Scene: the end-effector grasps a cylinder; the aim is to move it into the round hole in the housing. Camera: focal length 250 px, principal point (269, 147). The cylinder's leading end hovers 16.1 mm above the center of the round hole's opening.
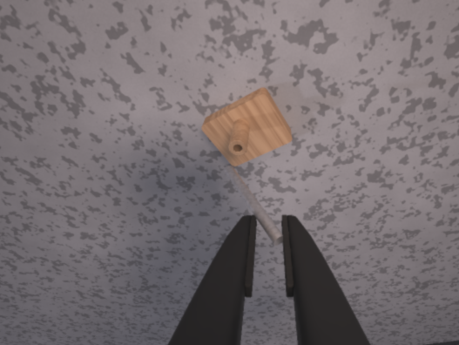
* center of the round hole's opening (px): (237, 148)
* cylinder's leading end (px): (228, 169)
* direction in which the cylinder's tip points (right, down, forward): [-0.51, -0.50, 0.70]
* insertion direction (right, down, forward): [0.00, -0.59, 0.81]
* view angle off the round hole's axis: 37 degrees
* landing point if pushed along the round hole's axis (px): (232, 148)

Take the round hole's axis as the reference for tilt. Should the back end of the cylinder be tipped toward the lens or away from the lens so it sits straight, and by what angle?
Away from the lens, 8°

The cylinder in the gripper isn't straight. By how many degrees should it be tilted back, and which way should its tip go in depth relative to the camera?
8°, tip toward the camera

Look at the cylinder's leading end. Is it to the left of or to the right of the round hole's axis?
left

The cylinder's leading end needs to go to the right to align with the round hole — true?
yes
